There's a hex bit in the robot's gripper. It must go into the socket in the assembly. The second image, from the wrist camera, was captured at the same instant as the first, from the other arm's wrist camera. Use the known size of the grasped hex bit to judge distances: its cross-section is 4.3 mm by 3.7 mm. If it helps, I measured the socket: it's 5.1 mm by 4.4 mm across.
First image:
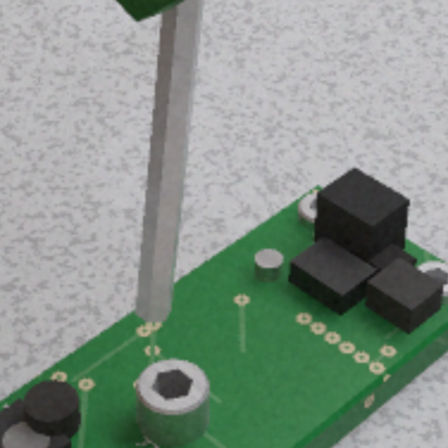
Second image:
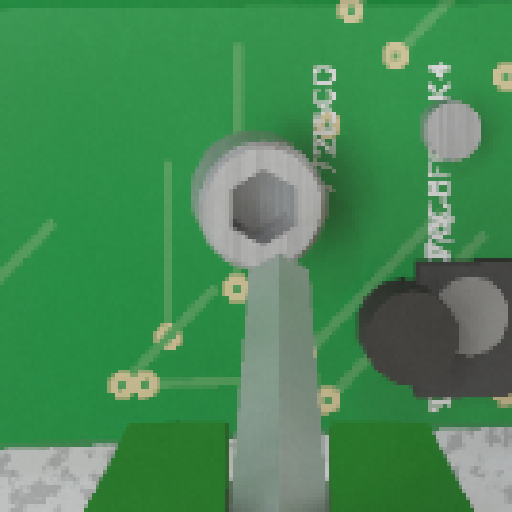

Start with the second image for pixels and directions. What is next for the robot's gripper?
Tilt the hex bit's back end 8° to the right, pivoting on its tip. Move the hex bit 3.2 mm toward the top of the picture. Then push it straight in.
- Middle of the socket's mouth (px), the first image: [172, 384]
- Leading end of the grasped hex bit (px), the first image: [153, 313]
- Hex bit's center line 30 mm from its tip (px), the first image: [174, 91]
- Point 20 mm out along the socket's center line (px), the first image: [169, 260]
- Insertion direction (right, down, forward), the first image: [0.01, 0.78, 0.63]
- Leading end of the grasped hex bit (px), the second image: [279, 287]
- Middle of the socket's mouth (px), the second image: [263, 207]
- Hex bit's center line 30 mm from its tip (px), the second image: [279, 435]
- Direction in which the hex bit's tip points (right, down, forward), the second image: [-0.01, -0.02, 1.00]
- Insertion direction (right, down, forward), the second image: [-0.15, -0.02, 0.99]
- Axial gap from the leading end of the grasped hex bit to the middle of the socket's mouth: 9.4 mm
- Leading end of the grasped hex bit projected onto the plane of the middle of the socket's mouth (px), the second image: [260, 256]
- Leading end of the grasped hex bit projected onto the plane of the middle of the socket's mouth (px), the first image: [155, 368]
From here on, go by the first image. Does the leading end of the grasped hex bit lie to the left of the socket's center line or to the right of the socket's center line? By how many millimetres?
Left, 2.0 mm
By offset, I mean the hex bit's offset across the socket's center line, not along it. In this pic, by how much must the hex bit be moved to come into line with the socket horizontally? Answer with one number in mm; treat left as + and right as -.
-2.0 mm
